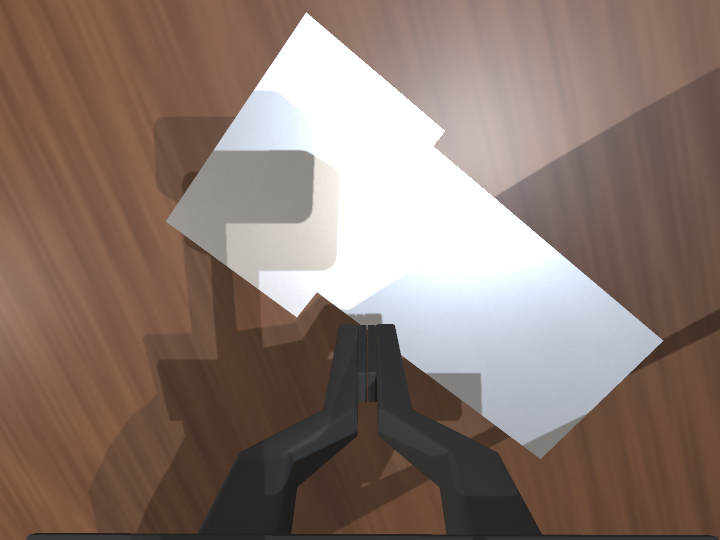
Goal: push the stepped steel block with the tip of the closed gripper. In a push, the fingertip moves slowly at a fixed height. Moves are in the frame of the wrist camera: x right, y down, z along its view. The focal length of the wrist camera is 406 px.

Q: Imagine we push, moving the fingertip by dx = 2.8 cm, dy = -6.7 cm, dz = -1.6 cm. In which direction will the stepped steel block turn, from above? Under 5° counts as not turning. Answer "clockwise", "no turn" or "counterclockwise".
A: no turn

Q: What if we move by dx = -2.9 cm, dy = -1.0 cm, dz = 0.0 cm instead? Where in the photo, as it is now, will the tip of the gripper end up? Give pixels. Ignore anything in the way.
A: (260, 300)

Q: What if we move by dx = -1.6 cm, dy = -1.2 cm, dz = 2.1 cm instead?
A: (316, 289)

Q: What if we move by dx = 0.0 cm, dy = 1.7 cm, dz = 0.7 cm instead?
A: (366, 394)

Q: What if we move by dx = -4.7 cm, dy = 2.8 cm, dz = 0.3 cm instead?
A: (201, 436)

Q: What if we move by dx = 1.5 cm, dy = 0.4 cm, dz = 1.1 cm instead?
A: (416, 345)

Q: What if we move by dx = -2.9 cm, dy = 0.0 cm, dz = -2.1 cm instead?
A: (238, 354)

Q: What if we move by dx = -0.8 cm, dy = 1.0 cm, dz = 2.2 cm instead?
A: (340, 357)

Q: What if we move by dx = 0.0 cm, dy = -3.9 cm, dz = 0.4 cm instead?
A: (366, 198)
